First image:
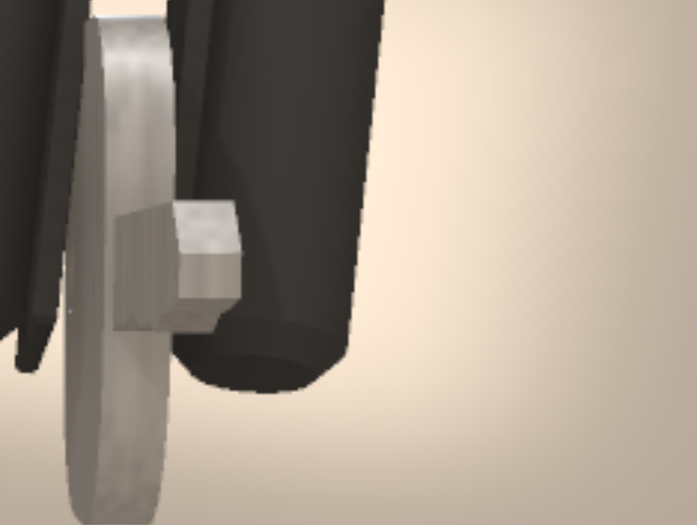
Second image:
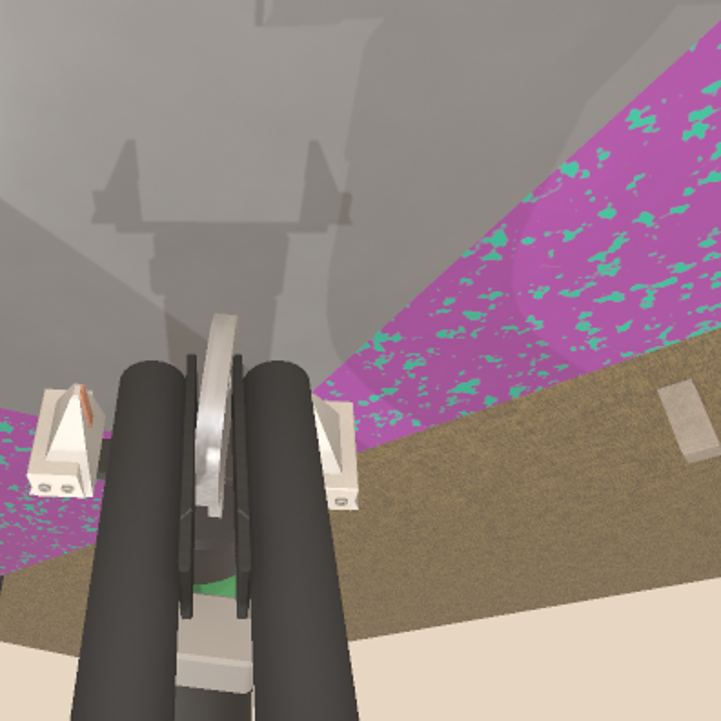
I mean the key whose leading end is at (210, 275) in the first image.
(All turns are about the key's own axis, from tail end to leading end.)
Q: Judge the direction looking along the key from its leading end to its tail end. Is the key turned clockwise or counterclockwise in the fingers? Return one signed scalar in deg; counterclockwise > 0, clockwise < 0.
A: 6.9
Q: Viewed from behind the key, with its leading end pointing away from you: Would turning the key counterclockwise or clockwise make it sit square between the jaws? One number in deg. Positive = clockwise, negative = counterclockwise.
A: -6.9
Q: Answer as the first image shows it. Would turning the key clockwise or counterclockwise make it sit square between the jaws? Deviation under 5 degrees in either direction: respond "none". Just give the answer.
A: Clockwise
